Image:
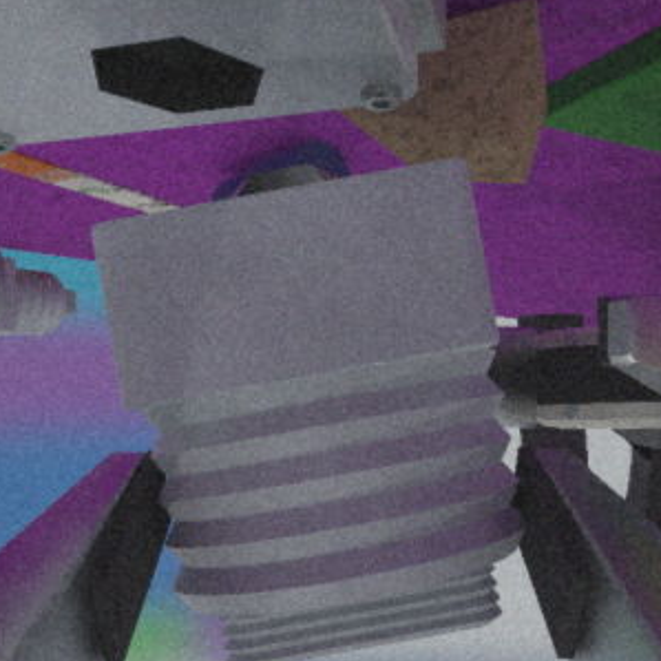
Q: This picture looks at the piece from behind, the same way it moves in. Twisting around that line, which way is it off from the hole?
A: Clockwise.
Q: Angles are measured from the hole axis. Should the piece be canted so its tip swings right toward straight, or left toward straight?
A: Right
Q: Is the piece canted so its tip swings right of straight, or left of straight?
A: Left
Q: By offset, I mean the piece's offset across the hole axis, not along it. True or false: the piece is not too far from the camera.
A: False
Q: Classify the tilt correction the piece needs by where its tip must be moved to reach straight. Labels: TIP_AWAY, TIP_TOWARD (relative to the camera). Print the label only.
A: TIP_TOWARD
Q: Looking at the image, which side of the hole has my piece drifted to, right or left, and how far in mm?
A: Right, 15.7 mm
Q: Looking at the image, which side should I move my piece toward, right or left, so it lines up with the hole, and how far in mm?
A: Left, 15.7 mm
